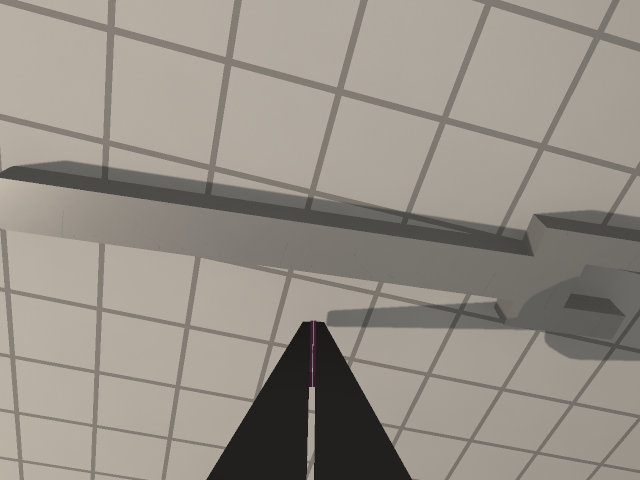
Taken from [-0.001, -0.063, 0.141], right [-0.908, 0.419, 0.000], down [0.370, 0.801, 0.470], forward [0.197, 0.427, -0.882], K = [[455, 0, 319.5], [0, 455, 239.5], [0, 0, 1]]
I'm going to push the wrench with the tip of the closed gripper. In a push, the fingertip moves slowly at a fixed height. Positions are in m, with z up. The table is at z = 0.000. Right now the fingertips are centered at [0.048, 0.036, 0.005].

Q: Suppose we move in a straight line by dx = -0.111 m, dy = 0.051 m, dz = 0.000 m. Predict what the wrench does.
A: It slides along with almost no turn.

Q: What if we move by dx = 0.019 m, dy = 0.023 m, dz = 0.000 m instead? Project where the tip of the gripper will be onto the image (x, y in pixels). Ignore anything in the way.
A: [295, 384]

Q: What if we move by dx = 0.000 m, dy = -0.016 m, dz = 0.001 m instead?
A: [293, 296]

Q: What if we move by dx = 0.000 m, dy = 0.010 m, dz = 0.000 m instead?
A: [324, 346]

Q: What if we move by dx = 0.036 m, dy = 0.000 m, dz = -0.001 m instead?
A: [231, 356]

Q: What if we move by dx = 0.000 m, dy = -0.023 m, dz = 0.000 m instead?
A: [285, 280]
